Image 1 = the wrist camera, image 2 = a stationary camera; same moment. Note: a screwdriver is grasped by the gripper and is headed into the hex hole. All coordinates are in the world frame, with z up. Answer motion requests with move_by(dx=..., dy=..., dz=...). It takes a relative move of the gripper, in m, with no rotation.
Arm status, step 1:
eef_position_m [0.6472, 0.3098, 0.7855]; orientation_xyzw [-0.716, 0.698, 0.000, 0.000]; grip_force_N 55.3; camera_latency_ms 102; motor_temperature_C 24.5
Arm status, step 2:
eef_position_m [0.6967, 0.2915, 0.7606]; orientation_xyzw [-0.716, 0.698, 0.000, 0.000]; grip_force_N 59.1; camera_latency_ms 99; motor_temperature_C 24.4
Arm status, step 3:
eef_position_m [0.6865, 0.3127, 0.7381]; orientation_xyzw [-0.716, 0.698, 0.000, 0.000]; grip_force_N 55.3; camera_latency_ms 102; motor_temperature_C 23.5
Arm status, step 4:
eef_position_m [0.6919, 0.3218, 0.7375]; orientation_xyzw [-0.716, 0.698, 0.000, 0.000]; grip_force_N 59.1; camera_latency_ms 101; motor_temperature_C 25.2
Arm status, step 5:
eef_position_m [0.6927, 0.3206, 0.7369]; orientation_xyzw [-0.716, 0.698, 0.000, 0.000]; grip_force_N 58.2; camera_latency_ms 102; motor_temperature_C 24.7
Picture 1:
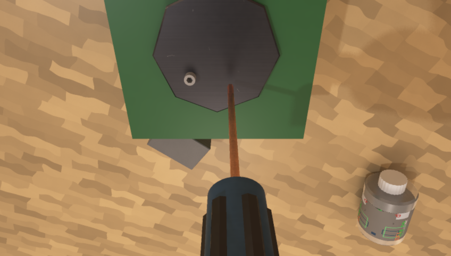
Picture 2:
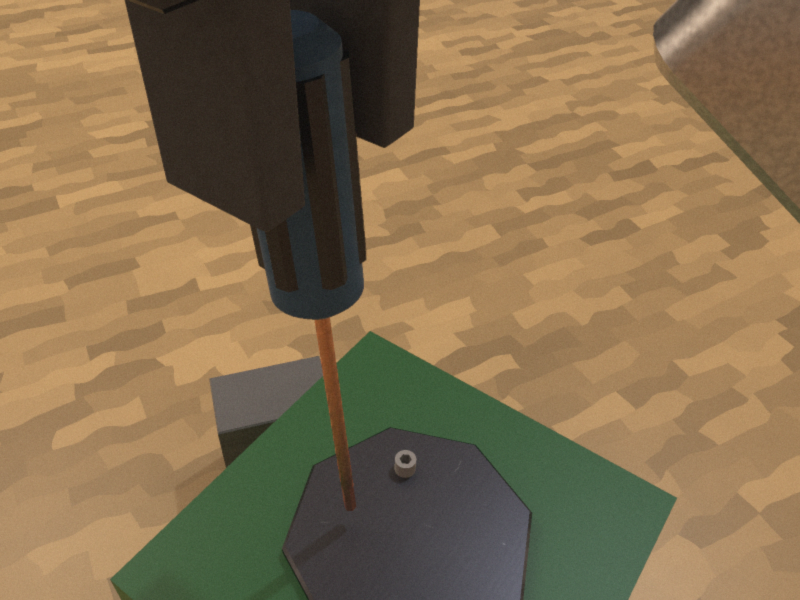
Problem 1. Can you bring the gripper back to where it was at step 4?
move_by(dx=-0.0008, dy=0.0012, dz=0.0006)

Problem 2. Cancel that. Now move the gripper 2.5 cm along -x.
move_by(dx=-0.0250, dy=0.0000, dz=0.0000)
